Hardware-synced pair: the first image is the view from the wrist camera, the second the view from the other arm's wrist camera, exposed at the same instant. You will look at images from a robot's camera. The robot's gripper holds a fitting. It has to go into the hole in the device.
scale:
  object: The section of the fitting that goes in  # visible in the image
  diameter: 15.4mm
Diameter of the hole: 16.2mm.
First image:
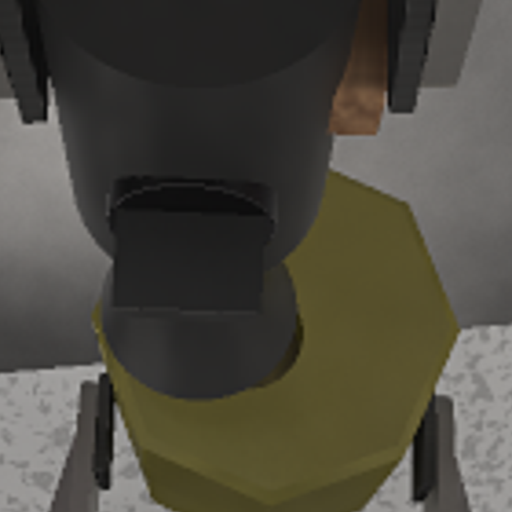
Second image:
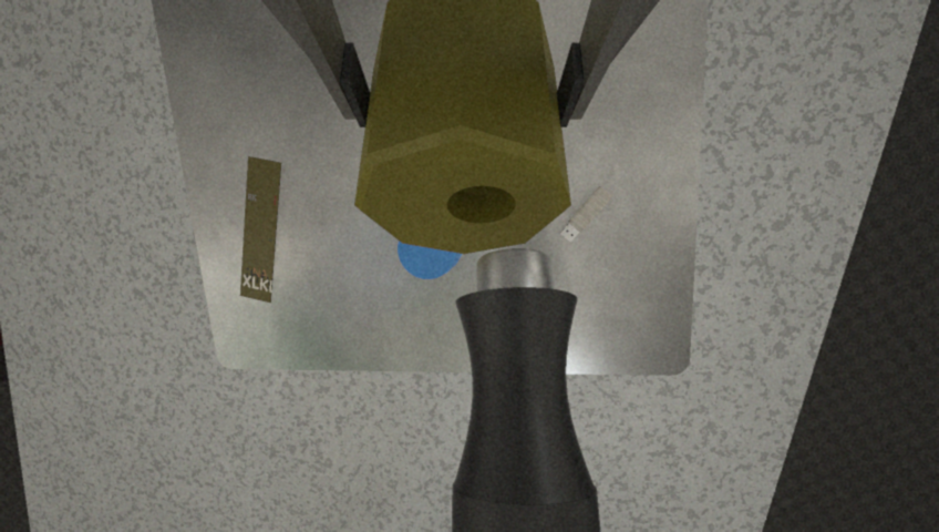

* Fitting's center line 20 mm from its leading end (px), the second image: (517, 361)
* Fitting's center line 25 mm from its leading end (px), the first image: (198, 244)
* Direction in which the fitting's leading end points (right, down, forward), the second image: [0.00, -0.95, 0.31]
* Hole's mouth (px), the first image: (245, 333)
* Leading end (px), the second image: (513, 261)
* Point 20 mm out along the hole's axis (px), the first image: (251, 285)
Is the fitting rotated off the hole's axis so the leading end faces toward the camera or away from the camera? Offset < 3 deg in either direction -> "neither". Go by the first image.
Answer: Toward
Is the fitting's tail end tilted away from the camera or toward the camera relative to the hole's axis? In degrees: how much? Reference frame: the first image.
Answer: 5 deg away
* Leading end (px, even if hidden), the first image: (198, 334)
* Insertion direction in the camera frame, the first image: [-0.03, 0.13, 0.99]
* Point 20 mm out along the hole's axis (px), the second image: (482, 286)
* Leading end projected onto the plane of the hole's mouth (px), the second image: (510, 192)
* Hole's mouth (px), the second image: (481, 206)
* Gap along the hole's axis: 16.6 mm
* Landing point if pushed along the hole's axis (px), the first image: (199, 370)
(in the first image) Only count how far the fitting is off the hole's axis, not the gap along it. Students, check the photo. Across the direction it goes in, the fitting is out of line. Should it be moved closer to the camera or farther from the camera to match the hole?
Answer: Farther
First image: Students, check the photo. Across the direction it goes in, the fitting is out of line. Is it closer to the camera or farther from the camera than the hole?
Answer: Closer
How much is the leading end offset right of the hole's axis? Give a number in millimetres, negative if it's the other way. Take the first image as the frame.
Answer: -6.2
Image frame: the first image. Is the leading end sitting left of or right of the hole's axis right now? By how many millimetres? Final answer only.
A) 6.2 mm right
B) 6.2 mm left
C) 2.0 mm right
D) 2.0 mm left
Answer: B
